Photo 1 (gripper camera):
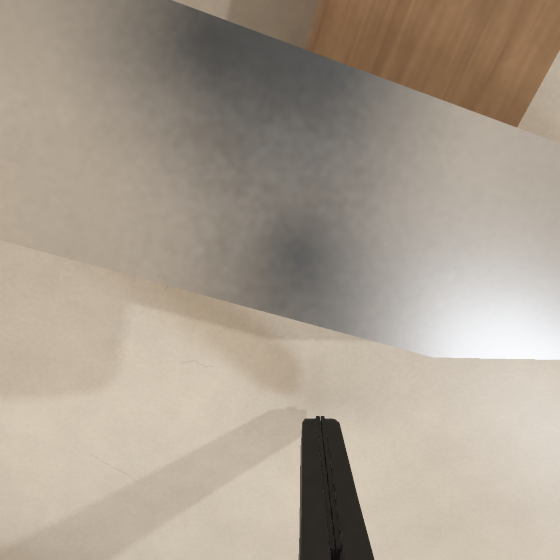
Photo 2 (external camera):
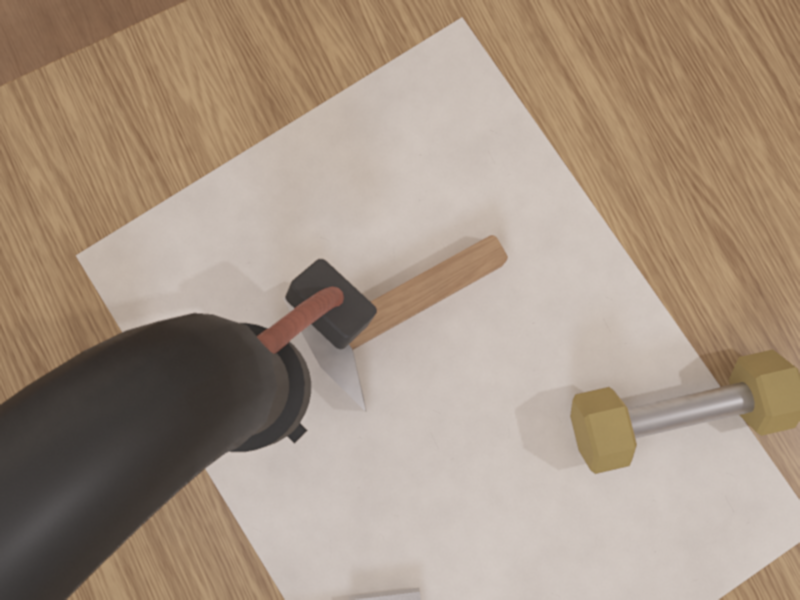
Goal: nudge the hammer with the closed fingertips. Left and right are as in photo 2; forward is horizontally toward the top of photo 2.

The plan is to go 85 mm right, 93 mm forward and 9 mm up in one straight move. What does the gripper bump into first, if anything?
The hammer
